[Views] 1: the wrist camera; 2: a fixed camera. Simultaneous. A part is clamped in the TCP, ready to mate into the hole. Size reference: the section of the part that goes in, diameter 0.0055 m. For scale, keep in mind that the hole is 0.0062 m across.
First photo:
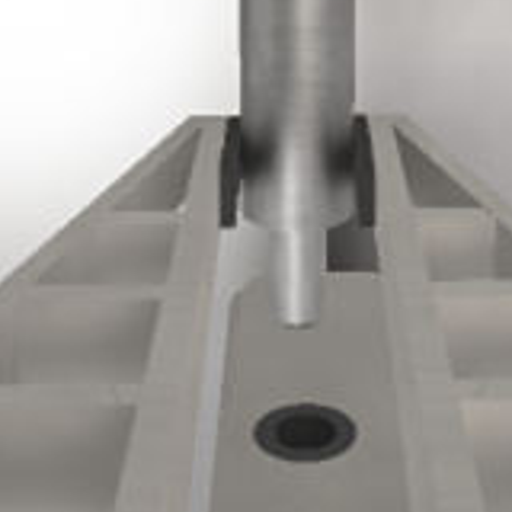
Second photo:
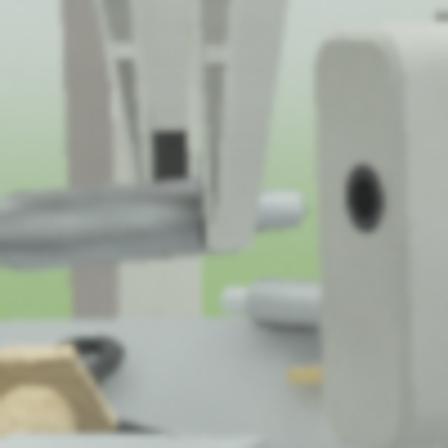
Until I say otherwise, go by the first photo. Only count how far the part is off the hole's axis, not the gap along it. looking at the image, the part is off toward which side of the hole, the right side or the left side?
the left side
